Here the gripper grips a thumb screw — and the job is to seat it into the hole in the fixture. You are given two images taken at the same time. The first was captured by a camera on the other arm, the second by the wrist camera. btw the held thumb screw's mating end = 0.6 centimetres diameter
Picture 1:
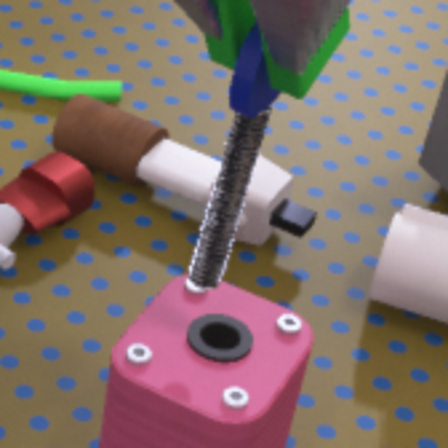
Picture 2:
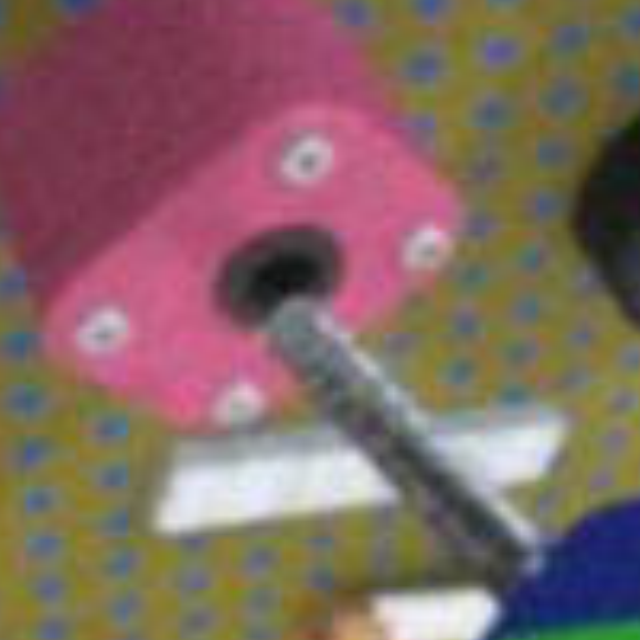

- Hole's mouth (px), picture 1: [220, 335]
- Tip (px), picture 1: [203, 282]
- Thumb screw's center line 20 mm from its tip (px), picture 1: [232, 182]
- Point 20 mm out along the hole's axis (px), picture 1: [238, 249]
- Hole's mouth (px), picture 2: [283, 282]
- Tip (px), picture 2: [292, 325]
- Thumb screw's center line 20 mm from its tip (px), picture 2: [423, 467]
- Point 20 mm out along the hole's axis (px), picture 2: [366, 445]
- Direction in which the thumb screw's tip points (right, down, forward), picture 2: [-0.63, -0.48, 0.60]
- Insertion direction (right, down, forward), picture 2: [-0.47, -0.62, 0.62]
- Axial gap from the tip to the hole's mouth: 9.3 mm
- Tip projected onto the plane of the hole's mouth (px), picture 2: [255, 252]
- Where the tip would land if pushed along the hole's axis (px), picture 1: [196, 321]

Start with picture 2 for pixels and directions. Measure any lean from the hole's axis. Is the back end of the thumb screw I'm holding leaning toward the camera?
Yes.

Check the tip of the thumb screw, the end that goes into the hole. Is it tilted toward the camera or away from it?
Away from it

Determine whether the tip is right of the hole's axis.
No

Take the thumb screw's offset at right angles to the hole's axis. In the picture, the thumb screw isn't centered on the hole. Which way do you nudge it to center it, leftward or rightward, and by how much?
Rightward, 1.0 mm

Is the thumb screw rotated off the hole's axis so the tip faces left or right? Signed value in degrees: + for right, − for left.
-12

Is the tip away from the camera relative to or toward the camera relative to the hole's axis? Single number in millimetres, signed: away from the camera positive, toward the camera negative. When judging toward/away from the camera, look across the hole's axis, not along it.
-5.4

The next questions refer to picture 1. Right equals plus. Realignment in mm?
4.8 mm
